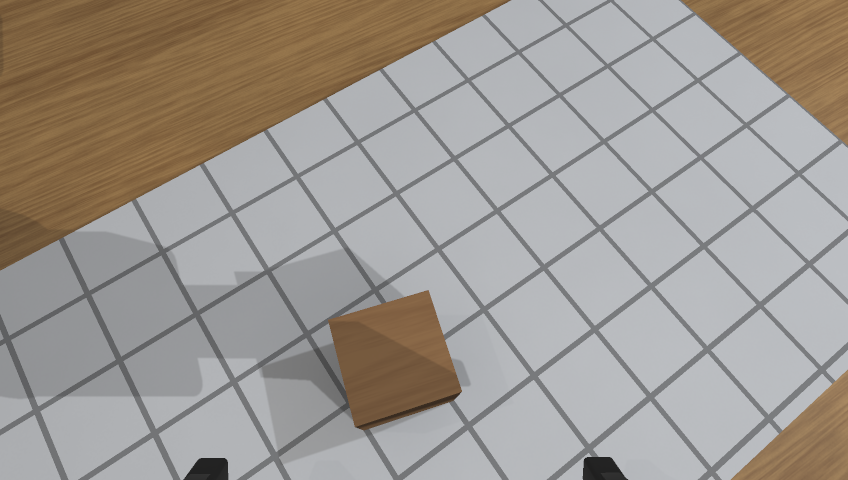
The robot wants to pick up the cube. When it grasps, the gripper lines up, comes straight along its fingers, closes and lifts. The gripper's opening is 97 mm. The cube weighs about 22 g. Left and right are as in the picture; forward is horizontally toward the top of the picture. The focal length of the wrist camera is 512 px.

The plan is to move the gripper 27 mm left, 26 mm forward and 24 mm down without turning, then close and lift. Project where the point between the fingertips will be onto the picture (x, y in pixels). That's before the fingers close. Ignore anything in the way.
(326, 382)

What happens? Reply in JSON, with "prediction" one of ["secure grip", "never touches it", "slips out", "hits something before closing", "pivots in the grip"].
{"prediction": "secure grip"}
